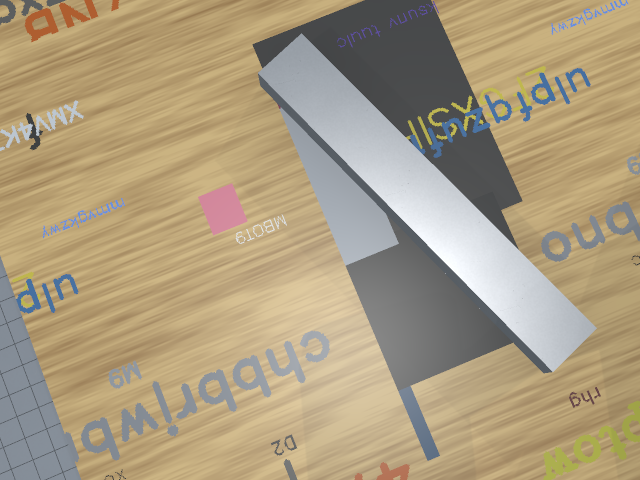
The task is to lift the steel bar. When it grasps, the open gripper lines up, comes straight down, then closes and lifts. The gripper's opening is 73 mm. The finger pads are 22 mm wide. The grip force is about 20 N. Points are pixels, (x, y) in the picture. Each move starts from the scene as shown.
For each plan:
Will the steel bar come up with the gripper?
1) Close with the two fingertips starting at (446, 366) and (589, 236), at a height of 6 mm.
Yes.
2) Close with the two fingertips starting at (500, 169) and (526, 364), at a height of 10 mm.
No.
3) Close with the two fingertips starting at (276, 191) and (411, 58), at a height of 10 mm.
Yes.
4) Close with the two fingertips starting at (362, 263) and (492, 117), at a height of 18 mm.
No.
